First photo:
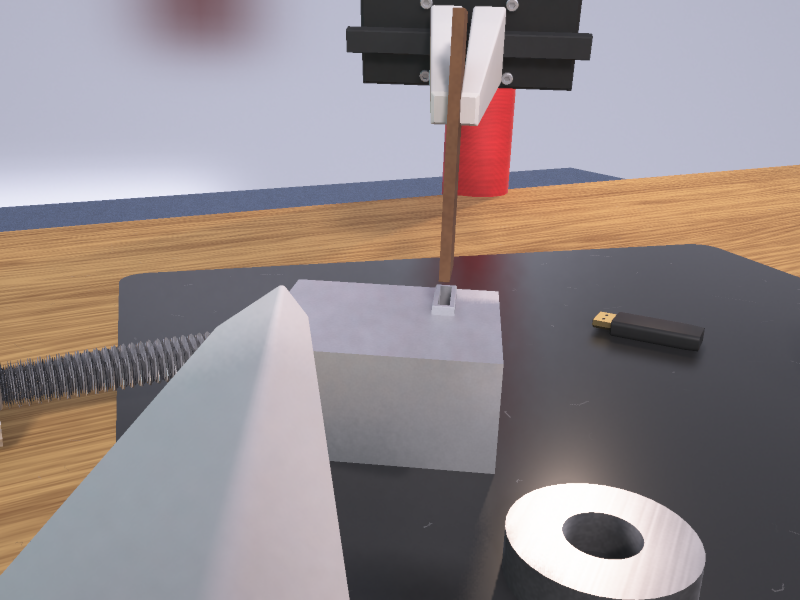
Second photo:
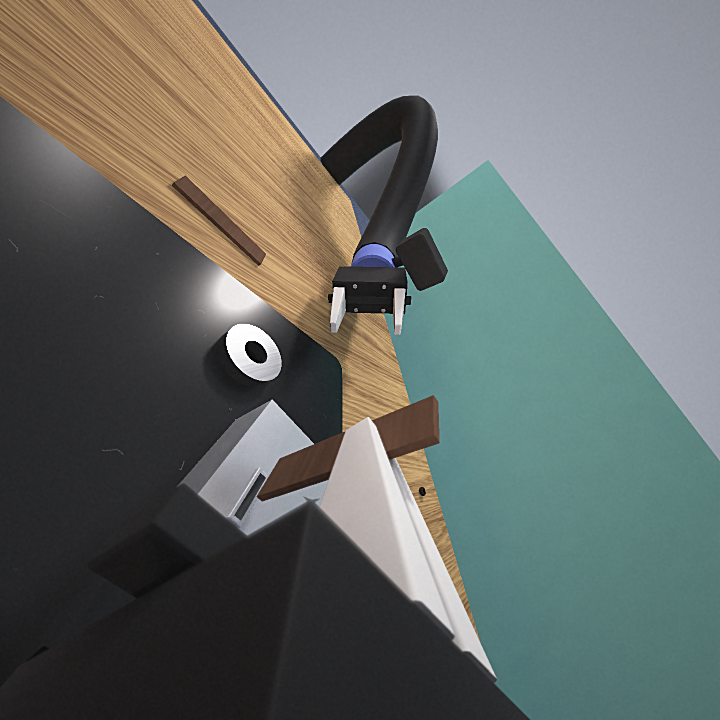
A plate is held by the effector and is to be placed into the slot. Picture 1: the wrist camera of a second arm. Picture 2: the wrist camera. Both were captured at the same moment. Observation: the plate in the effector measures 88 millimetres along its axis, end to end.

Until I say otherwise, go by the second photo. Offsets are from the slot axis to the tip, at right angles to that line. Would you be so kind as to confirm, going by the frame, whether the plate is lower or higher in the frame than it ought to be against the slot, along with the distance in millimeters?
Higher, 4.0 mm
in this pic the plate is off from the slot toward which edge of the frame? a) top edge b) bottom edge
a
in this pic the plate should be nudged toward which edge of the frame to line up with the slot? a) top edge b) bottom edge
b
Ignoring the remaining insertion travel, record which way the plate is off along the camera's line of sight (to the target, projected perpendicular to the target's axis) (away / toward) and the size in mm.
Away, 4.8 mm
